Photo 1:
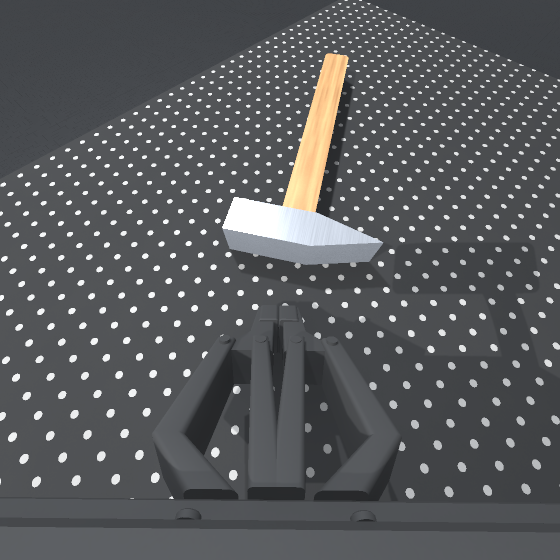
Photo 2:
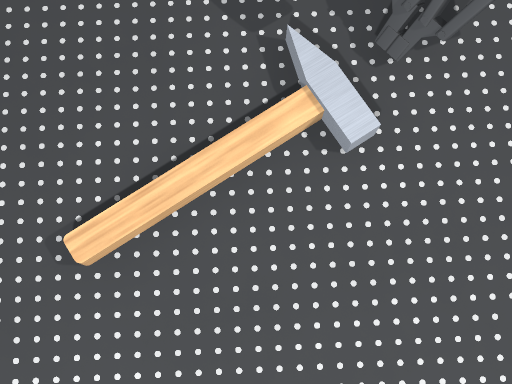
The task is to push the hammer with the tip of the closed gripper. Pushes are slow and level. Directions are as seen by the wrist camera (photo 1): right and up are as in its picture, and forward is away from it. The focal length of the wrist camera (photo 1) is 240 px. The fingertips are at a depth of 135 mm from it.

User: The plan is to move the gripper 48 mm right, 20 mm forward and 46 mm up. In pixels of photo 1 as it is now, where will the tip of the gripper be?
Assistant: (353, 245)

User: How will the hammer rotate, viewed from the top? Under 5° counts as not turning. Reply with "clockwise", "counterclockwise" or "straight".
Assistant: counterclockwise

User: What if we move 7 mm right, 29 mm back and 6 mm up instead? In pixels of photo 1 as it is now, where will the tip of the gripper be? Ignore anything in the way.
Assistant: (295, 319)
